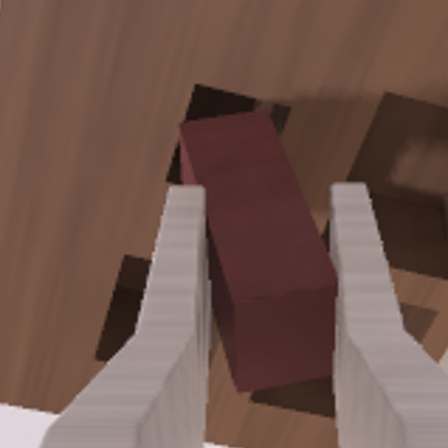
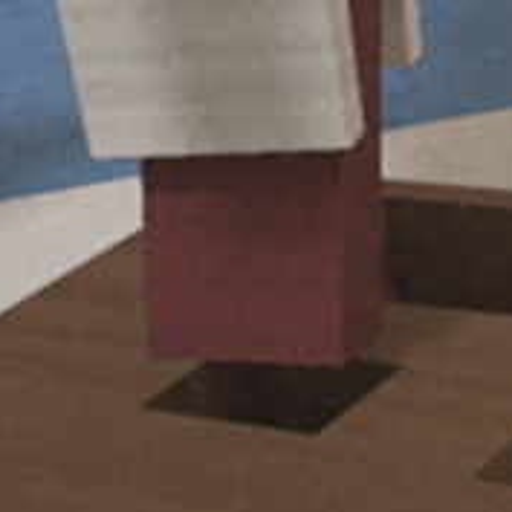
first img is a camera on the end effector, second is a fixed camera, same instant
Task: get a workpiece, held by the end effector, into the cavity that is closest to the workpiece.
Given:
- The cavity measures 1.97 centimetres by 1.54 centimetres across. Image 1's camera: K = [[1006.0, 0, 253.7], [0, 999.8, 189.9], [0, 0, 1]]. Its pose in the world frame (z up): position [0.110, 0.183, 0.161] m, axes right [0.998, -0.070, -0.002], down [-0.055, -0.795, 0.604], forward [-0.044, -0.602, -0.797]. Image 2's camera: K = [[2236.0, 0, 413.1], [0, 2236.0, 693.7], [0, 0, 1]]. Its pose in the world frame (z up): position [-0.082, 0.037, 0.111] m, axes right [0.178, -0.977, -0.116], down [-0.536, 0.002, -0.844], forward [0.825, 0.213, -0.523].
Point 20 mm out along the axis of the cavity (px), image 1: [223, 225]
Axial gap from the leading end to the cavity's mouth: 3.9 mm
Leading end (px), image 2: [267, 348]
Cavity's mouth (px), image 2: [271, 386]
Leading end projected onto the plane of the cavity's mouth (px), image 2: [273, 387]
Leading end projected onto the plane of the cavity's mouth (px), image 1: [225, 147]
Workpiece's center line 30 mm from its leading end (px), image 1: [271, 297]
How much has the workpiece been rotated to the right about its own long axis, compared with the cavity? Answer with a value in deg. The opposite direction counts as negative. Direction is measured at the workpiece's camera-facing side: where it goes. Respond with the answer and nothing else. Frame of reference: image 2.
17.7
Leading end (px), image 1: [224, 161]
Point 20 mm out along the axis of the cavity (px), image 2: [237, 175]
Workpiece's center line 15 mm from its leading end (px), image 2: [264, 179]
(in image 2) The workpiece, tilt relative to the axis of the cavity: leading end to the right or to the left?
Left
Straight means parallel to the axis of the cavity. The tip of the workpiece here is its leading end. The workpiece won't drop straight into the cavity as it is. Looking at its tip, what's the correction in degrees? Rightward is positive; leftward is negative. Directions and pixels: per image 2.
+8.0°
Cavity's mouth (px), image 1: [226, 145]
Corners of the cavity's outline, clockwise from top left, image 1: [195, 83], [291, 107], [255, 203], [164, 182]
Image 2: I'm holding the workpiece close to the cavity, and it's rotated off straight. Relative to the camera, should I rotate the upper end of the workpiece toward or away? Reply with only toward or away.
toward
